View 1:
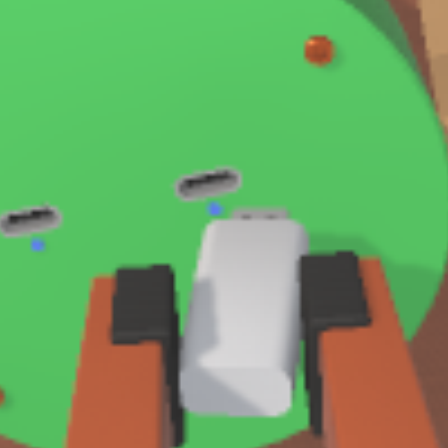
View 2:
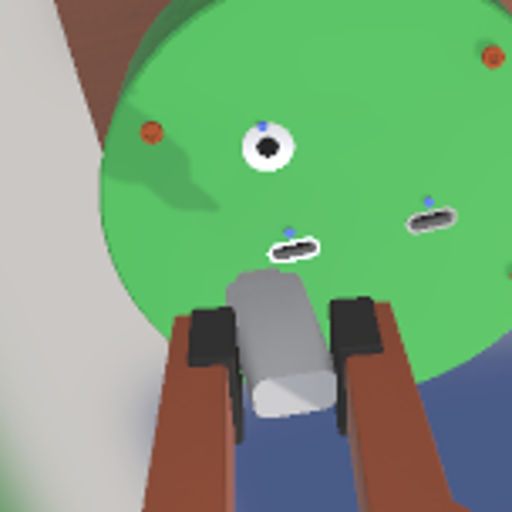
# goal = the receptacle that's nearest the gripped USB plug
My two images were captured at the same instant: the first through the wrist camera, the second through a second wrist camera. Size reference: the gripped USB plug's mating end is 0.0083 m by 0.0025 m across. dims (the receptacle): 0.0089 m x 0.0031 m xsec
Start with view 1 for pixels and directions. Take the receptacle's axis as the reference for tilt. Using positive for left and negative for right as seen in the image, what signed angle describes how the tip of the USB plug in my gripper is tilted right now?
-8°

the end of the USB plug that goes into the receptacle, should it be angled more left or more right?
left

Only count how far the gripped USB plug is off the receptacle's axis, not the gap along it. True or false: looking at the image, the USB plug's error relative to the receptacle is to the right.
True

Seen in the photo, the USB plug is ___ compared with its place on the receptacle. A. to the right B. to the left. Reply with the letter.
A

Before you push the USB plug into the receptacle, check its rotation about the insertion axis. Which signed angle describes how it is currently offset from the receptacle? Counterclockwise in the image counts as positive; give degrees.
-9°

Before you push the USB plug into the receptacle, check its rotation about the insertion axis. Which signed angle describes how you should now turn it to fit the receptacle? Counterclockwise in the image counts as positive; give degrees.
+9°
